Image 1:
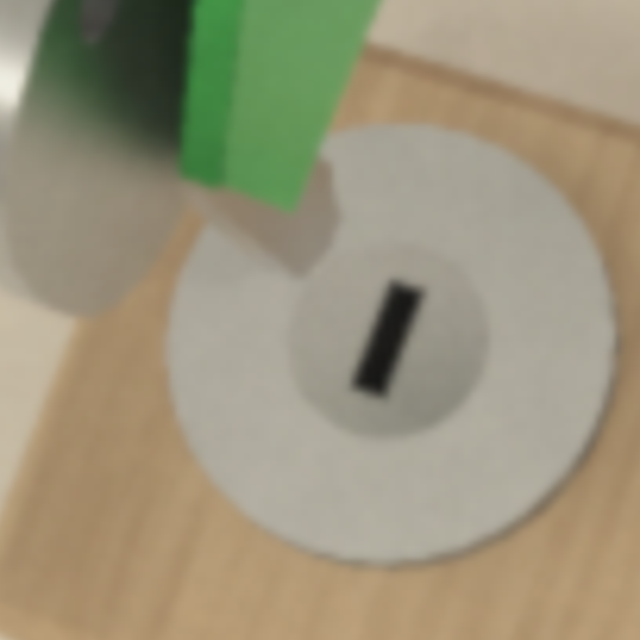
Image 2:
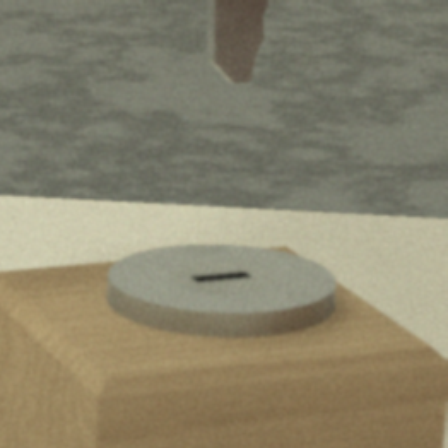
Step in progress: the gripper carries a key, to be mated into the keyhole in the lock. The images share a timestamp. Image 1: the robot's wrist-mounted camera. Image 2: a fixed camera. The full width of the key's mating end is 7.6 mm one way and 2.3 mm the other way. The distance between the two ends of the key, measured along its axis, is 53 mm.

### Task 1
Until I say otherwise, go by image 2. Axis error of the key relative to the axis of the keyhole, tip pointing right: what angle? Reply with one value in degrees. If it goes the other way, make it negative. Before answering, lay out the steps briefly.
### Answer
Tip at (239, 81)
10 mm back along its center line: (239, 5)
If it were straight, that would be at (243, 5)
The difference has a component of 4.1 px left
At about 7.9 px/mm, that's 4.1 / 7.9 = 0.5 mm
Its upper end leans asin(0.5 / 10) = 3° that way, so its tip points right
Final answer: +3
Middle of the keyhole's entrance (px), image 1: (387, 339)
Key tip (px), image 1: (318, 227)
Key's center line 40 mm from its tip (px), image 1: (119, 38)
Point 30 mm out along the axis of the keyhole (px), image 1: (302, 228)
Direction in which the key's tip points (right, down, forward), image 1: [0.25, 0.19, 0.95]
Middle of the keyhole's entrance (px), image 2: (221, 277)
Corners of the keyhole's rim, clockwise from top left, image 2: (189, 276), (245, 271), (253, 277), (197, 282)
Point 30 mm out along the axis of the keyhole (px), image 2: (233, 57)
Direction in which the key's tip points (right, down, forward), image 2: [0.07, 0.94, 0.33]
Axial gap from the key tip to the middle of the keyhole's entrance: 26.8 mm
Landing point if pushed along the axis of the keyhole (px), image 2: (228, 276)
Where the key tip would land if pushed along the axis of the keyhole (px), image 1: (392, 326)

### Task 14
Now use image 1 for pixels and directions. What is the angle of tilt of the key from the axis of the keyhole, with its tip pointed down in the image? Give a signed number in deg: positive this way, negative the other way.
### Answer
-1

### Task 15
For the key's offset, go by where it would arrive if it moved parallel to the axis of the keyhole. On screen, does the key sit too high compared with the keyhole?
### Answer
Yes

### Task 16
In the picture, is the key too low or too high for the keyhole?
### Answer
It's too high in the picture.
